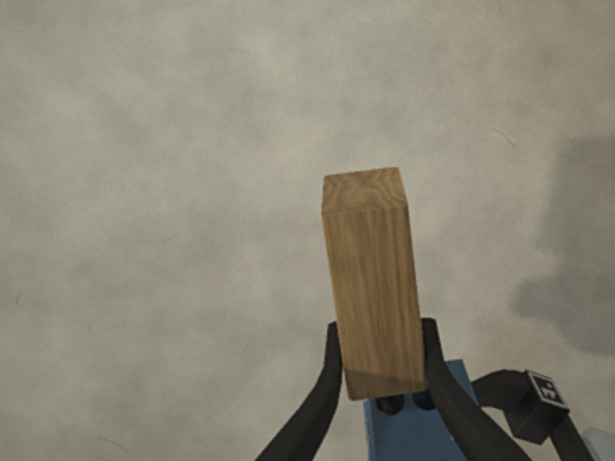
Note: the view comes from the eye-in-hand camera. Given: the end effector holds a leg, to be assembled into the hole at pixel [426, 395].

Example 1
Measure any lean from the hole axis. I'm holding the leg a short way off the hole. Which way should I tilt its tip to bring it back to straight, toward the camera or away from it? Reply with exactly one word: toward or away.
toward
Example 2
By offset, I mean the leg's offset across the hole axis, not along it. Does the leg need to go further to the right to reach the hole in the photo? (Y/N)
Y
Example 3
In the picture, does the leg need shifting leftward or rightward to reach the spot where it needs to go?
It needs shifting rightward.
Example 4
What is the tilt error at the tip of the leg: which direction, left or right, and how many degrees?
Right, 4.0°
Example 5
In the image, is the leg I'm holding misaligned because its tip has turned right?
Yes
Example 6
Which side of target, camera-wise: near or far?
Near.
